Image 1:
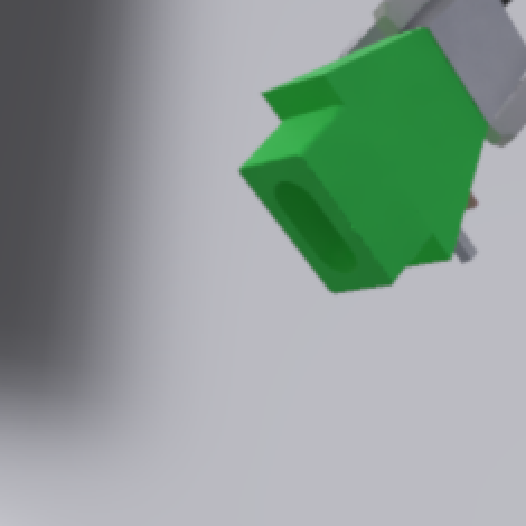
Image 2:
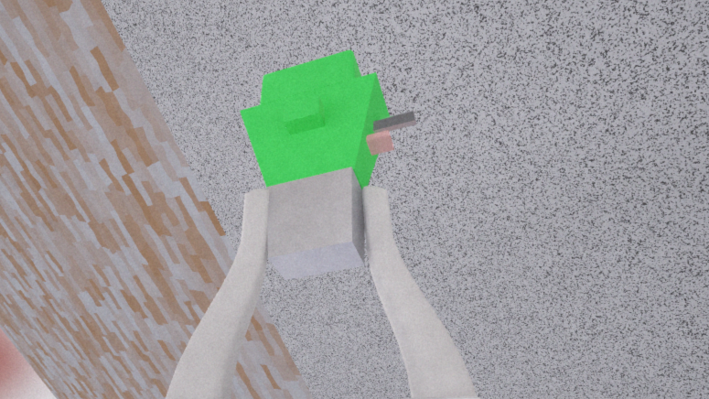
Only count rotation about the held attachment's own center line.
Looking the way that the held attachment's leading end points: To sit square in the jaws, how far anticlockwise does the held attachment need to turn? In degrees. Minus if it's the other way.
-18.4
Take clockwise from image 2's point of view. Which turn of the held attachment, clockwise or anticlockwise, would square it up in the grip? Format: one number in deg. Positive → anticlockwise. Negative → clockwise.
-18.4
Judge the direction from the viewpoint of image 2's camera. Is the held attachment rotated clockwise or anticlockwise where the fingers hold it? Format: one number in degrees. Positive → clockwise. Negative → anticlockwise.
-18.4
